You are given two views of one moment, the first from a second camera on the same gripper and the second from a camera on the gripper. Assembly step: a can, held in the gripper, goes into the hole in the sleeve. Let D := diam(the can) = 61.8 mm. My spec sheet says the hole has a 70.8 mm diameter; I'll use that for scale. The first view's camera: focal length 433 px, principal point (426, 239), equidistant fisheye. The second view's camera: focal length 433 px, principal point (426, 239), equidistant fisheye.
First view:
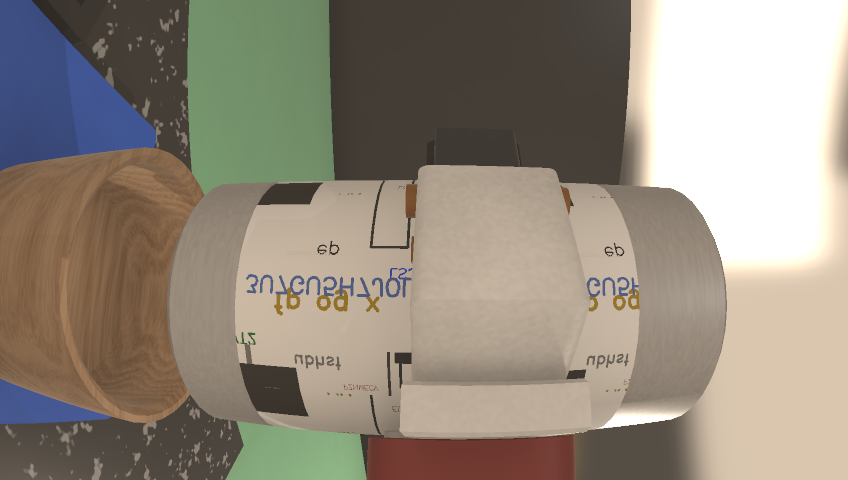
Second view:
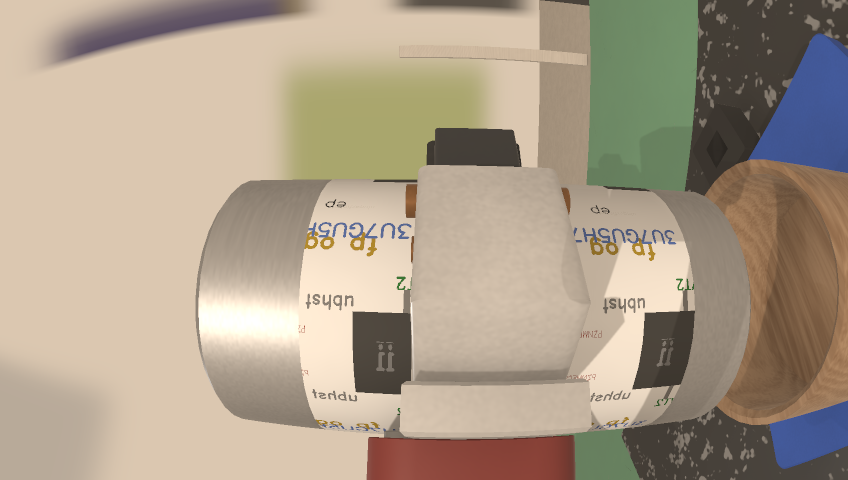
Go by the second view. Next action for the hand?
It's lined up and straight, so guide it straight in.
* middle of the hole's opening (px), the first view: (158, 286)
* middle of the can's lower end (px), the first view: (228, 301)
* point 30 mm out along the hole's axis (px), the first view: (247, 291)
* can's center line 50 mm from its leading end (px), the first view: (416, 308)
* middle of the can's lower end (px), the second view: (684, 305)
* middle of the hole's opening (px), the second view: (746, 292)
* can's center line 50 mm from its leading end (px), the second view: (510, 308)
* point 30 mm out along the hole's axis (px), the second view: (666, 296)
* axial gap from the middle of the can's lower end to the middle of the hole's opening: 24.5 mm
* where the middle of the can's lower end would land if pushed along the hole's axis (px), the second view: (748, 301)
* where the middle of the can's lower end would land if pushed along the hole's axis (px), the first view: (156, 295)
